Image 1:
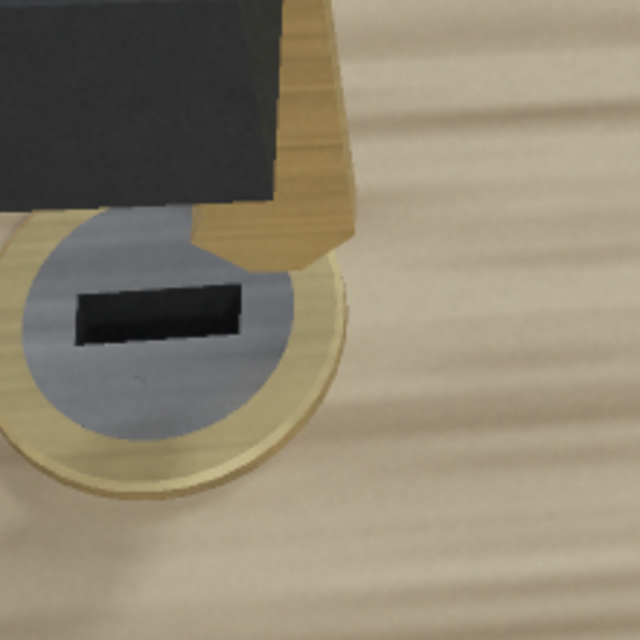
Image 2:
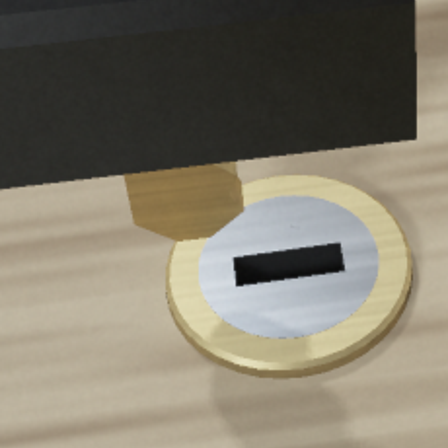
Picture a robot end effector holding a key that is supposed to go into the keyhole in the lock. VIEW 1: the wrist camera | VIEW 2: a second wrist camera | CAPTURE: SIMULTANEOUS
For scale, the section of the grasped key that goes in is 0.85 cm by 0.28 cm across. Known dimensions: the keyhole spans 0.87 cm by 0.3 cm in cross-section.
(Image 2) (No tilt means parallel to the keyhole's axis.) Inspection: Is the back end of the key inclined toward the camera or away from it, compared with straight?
The back end is inclined 6° toward the camera.
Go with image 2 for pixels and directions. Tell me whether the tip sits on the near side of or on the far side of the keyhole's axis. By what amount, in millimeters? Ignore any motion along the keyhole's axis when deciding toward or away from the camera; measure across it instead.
0.0 mm
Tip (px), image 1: [277, 249]
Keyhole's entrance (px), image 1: [158, 314]
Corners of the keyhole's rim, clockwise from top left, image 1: [77, 294], [241, 283], [240, 334], [74, 346]
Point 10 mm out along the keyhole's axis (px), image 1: [130, 226]
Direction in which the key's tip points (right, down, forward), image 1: [-0.02, 0.66, 0.75]
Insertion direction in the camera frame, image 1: [-0.02, 0.58, 0.81]
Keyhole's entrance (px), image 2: [288, 264]
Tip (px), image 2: [193, 224]
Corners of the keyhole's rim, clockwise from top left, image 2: [232, 257], [340, 242], [345, 271], [236, 287]
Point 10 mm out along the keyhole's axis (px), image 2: [281, 182]
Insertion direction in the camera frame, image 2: [-0.01, 0.74, 0.67]
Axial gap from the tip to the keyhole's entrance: 6.5 mm
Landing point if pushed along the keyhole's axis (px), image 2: [200, 277]
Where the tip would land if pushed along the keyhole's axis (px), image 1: [291, 305]
